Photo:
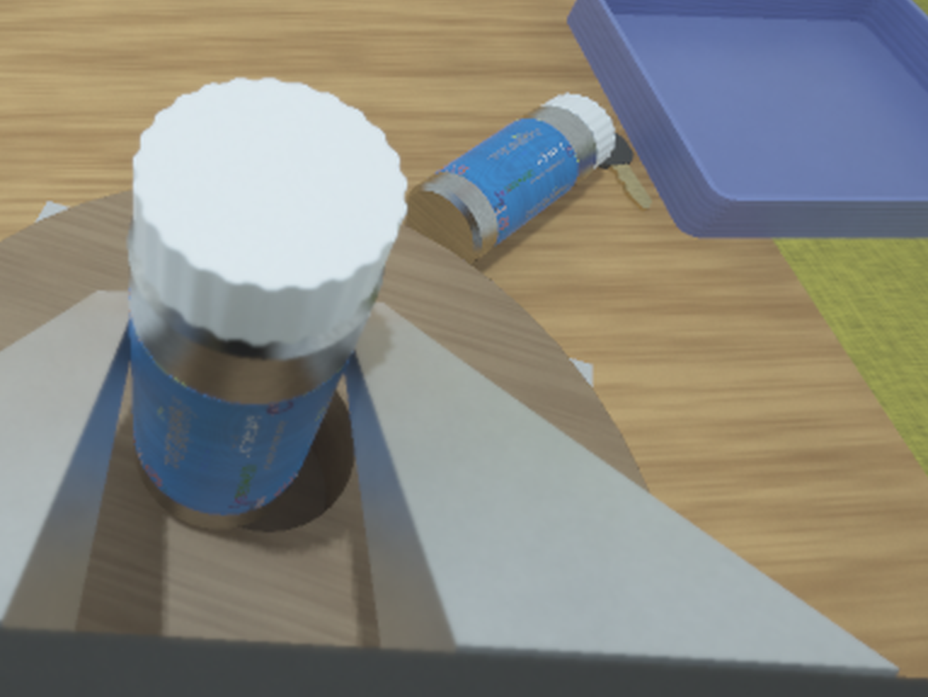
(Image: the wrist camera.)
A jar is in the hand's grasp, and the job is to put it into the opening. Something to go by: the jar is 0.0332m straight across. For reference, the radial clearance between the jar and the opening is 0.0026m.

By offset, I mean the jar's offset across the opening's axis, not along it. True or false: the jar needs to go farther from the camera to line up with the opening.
True
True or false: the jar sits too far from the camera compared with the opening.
False
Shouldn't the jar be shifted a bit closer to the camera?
No
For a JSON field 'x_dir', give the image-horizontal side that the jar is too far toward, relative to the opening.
left
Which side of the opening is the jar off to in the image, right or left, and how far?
Left, 8.4 mm
